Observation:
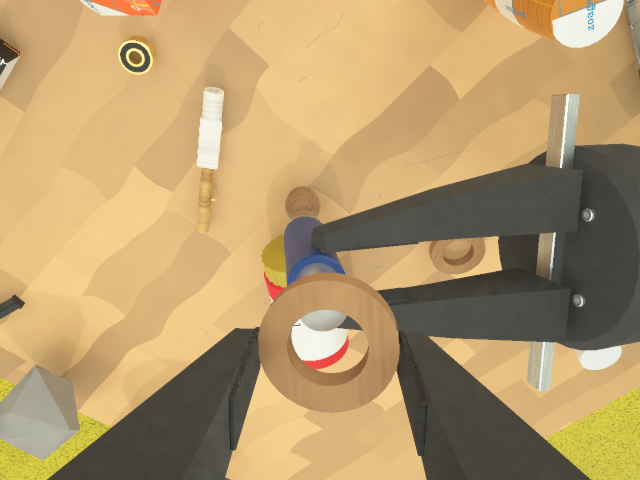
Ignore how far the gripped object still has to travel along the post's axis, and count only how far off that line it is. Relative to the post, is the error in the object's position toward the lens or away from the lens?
Away from the lens
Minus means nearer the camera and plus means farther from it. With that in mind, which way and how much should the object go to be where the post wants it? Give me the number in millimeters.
-4.0 mm
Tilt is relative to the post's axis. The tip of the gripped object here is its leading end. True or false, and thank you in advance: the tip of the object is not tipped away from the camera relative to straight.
False
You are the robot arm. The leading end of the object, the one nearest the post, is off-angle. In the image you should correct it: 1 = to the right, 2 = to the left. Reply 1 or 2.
2
